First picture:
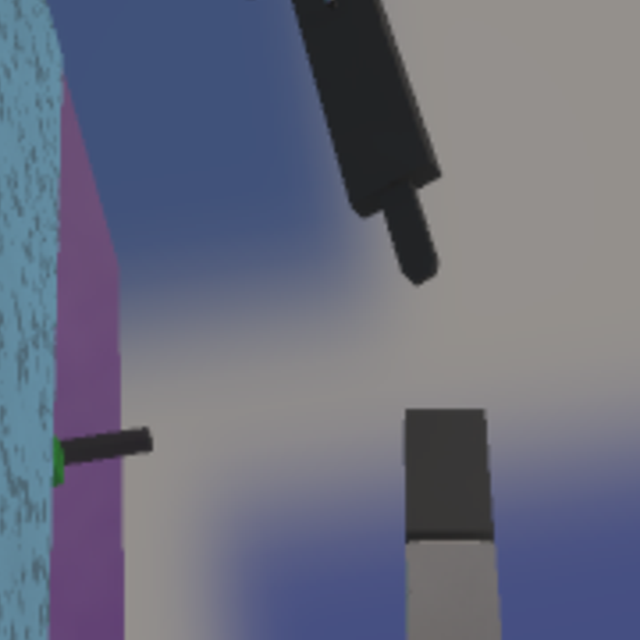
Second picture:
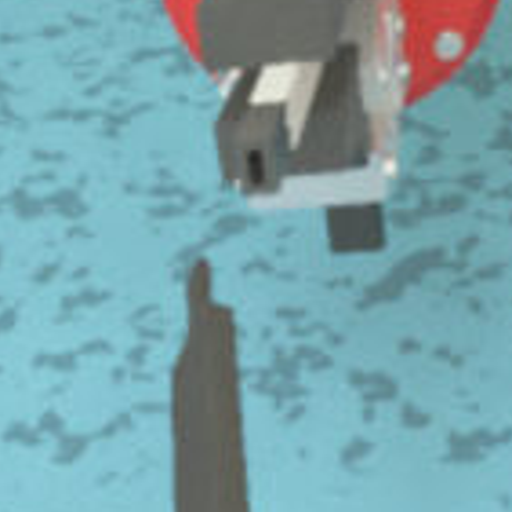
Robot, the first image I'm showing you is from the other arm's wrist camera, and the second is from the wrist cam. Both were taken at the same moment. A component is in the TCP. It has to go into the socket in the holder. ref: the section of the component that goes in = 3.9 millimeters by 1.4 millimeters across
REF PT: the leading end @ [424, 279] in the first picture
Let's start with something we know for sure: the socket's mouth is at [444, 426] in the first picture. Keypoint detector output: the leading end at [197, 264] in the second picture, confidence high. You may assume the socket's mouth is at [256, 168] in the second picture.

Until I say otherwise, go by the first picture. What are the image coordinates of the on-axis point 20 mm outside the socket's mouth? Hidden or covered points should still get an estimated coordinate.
[438, 277]
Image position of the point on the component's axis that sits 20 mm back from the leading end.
[381, 143]
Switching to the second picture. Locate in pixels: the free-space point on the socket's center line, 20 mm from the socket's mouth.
[229, 238]
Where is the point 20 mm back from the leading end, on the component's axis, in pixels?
[204, 391]
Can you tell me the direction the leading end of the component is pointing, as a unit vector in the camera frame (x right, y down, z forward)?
[-0.01, -0.63, 0.78]
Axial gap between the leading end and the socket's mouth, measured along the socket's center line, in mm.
23.3 mm
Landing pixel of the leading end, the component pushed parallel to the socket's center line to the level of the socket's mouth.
[232, 180]
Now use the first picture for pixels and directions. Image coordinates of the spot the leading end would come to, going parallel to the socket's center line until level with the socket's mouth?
[429, 450]
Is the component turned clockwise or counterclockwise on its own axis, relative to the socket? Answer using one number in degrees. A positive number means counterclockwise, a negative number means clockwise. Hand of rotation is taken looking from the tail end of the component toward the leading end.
-31
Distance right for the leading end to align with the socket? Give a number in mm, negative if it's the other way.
1.4
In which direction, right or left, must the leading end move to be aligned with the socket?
right
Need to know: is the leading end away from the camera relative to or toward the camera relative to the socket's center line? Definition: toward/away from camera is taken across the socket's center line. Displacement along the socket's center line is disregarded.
away
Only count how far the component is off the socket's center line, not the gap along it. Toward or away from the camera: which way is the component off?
Away from the camera
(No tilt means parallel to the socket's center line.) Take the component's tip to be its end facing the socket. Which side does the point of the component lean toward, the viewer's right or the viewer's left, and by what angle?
The viewer's right, 13°
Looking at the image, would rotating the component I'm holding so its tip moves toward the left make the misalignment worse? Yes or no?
No
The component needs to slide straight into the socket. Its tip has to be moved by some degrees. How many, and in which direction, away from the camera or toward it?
11 degrees, toward the camera.
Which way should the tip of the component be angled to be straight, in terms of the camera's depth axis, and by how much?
Toward the camera, 11°
